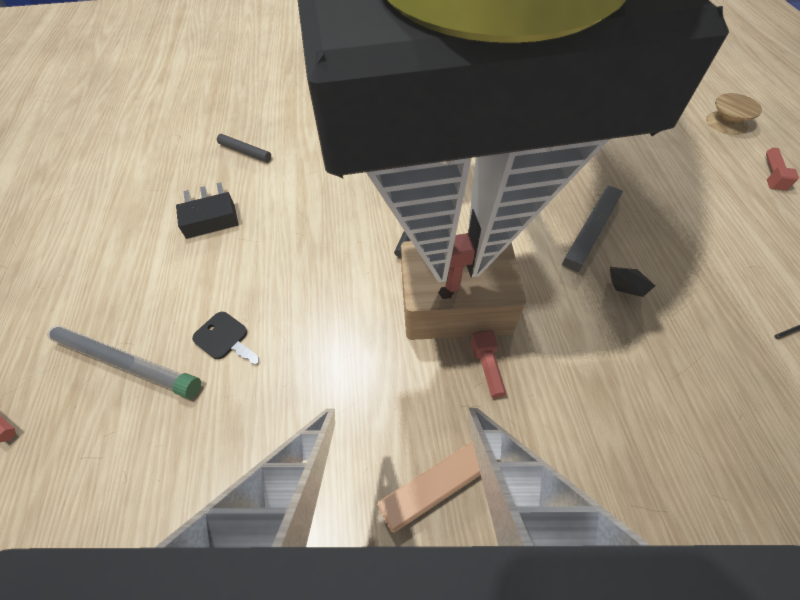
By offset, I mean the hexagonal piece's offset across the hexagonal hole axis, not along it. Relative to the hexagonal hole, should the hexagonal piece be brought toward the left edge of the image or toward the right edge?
It should be brought toward the left edge.

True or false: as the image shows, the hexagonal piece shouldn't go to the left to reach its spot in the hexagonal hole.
False

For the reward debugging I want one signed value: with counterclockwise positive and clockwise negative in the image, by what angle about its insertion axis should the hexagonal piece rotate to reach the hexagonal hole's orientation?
-7°

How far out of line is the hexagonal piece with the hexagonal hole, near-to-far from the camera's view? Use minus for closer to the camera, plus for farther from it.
+5 mm

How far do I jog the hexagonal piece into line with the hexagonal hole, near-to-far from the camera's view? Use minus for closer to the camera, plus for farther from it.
-5 mm

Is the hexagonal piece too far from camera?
Yes
